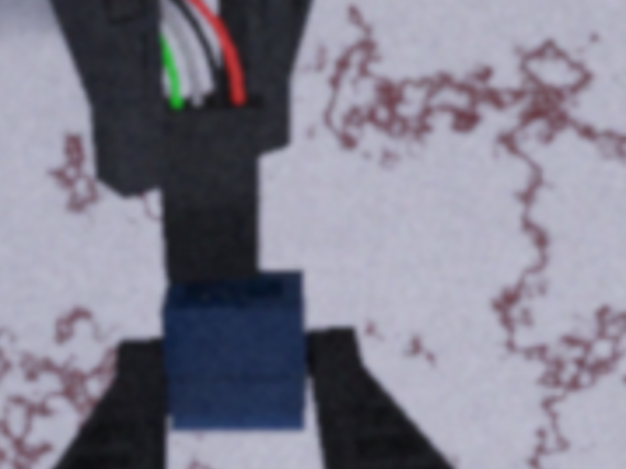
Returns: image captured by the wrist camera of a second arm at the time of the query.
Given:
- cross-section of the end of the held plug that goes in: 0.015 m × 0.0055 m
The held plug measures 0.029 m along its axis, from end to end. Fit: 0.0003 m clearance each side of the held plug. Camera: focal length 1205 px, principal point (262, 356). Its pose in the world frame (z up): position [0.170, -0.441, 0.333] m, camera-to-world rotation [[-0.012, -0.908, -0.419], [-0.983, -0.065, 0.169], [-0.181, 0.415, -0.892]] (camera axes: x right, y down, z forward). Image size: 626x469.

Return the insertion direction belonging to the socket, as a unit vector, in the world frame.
[-0.99, 0.00, -0.17]
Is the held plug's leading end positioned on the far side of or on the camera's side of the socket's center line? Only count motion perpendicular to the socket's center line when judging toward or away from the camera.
Far side
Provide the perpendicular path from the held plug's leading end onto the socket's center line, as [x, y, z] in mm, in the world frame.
[-0.6, -4.2, 3.3]
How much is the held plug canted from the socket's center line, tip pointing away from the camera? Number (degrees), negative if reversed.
0
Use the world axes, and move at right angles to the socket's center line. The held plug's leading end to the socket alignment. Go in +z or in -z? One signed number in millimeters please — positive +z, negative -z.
3.3
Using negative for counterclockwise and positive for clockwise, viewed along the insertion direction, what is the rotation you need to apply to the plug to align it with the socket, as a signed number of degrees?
+12°
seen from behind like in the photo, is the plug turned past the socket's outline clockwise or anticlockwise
anticlockwise
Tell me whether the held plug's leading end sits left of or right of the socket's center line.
Left
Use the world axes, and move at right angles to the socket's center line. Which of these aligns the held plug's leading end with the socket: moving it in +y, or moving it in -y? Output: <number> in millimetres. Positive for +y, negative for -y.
-4.2
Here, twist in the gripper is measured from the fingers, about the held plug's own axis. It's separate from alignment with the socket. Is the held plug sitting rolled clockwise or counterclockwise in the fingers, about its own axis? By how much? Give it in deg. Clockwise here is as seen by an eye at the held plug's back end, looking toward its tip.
28° clockwise
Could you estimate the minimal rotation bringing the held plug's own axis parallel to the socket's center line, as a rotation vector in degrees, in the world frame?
[0, 0, 3]
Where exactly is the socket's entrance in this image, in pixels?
(233, 288)
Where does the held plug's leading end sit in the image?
(211, 273)
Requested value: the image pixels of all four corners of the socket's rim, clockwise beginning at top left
(186, 279), (283, 278), (282, 297), (182, 299)
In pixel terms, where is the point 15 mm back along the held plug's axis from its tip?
(209, 188)
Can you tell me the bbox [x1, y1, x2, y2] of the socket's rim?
[182, 278, 283, 299]
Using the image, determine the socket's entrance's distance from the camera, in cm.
18.9 cm
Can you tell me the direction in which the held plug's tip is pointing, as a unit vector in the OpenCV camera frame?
[0.00, 0.82, 0.57]
